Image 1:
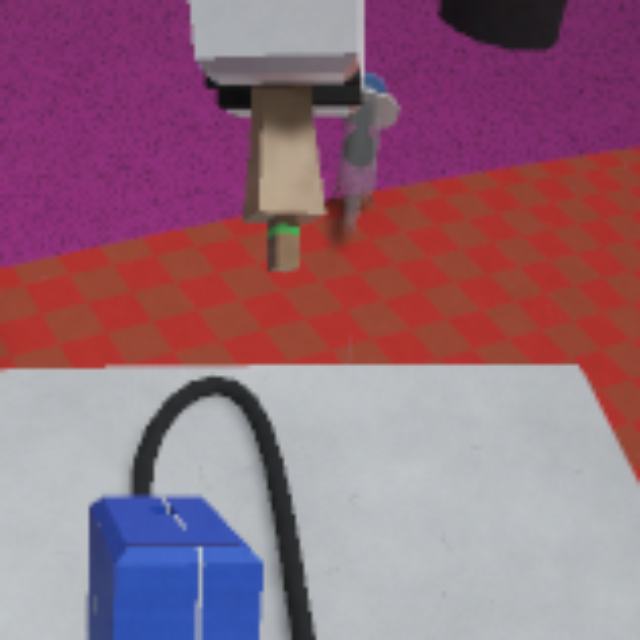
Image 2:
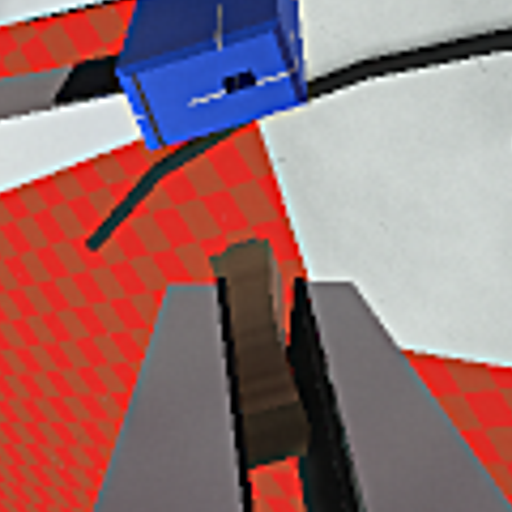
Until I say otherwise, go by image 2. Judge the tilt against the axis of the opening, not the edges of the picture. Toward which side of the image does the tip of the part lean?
Left

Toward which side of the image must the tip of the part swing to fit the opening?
Right

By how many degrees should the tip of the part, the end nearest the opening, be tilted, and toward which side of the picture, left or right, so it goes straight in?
5° to the right

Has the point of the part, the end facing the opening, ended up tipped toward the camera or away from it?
Away from it

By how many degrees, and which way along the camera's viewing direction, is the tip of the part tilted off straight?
2° away from the camera

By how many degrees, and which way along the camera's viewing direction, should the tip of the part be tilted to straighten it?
2° toward the camera

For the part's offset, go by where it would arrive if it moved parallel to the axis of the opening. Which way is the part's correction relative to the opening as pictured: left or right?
Left

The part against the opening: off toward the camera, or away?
away

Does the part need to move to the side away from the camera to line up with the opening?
No

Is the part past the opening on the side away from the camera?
Yes
